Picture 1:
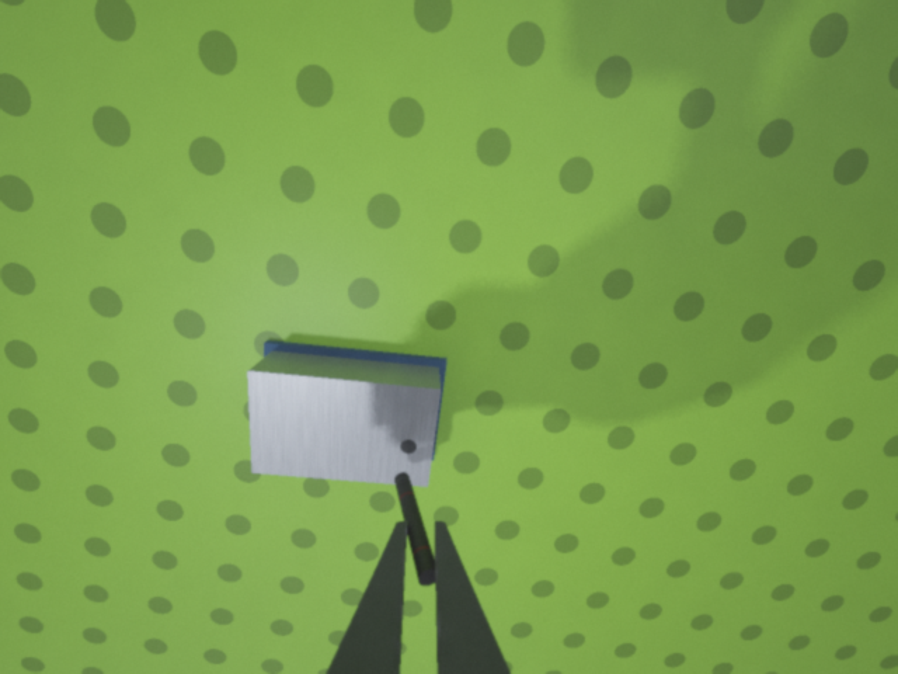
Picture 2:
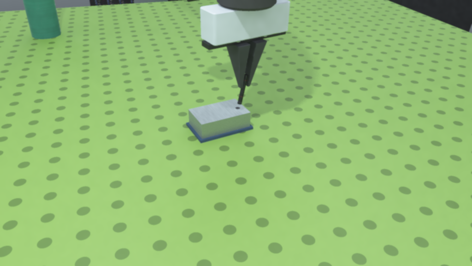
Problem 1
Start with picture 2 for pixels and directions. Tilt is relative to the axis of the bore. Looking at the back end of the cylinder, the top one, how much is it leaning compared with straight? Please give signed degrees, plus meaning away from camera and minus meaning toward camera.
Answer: +8°

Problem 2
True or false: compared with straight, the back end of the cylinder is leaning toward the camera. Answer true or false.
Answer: false

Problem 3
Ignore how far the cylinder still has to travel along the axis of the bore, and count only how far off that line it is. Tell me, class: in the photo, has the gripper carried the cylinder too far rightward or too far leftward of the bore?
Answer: It has carried it too far rightward.

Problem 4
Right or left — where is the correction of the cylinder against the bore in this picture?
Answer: Left

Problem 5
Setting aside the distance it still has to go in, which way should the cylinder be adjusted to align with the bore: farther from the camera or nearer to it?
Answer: Farther

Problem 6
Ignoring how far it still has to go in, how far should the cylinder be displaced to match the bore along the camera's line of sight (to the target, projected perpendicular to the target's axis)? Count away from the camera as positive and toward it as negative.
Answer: +6 mm

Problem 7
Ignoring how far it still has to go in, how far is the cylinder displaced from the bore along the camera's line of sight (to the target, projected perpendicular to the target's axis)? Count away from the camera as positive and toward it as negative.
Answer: -6 mm

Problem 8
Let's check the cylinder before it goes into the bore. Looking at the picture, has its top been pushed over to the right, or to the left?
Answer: Right
